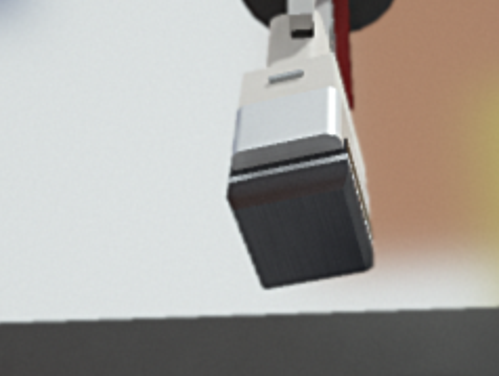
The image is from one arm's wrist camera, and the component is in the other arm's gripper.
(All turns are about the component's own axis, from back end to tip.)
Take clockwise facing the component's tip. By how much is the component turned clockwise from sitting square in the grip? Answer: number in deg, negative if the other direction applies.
-10

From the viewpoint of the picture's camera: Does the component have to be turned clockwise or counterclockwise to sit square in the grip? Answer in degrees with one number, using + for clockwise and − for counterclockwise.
10

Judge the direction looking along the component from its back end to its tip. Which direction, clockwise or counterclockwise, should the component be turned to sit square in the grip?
Counterclockwise

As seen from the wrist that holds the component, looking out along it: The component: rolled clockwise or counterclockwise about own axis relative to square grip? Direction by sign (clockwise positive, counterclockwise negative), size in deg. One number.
10
